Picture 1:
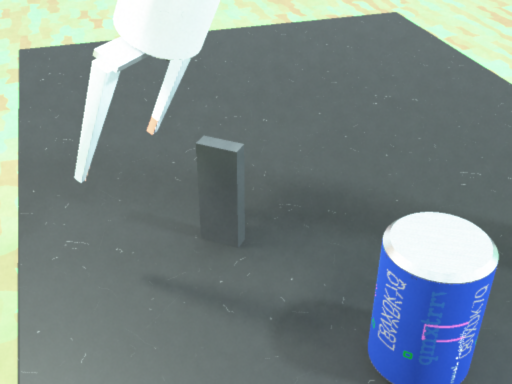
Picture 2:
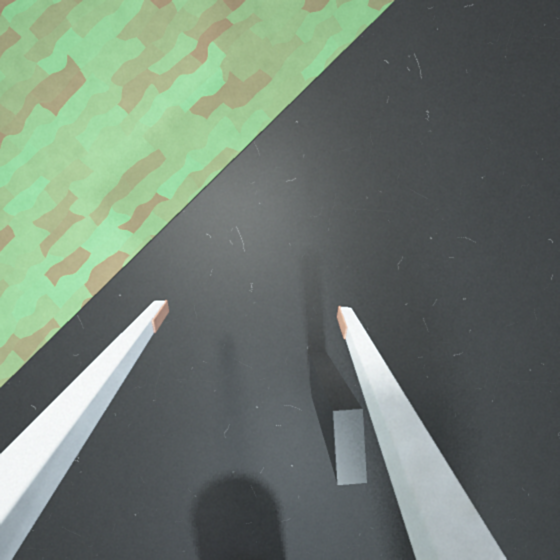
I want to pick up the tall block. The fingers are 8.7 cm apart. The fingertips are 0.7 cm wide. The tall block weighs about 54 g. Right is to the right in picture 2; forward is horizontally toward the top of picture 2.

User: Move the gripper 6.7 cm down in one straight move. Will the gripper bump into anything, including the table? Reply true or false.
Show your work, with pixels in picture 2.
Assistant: Path of the gripper's tip: [253, 308] to [260, 296]
Height above the table: 9.8 cm to 3.1 cm
Nothing is in the way.
Answer: false

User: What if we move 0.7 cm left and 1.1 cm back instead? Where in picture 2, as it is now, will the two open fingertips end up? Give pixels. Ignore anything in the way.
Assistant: [155, 327] and [325, 333]

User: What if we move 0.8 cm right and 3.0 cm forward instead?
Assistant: [183, 247] and [353, 253]

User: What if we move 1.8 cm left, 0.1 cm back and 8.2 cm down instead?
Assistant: [184, 294] and [292, 298]

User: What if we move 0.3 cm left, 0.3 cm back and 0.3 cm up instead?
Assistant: [159, 311] and [332, 317]
